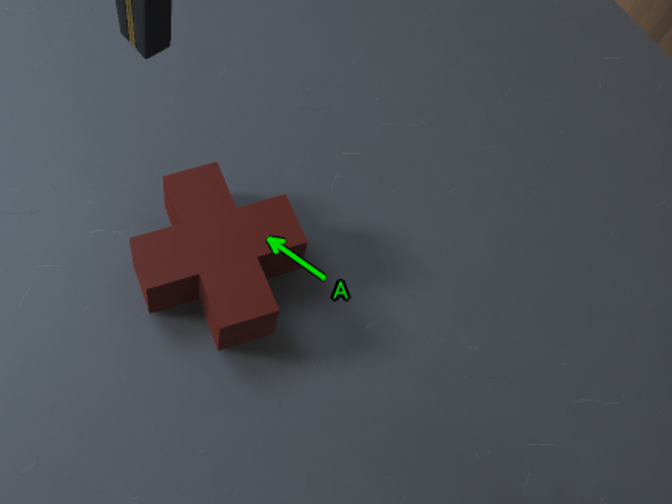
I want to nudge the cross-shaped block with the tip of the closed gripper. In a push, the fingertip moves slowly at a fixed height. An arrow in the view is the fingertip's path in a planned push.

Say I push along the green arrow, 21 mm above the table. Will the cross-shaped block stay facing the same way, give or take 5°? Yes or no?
No
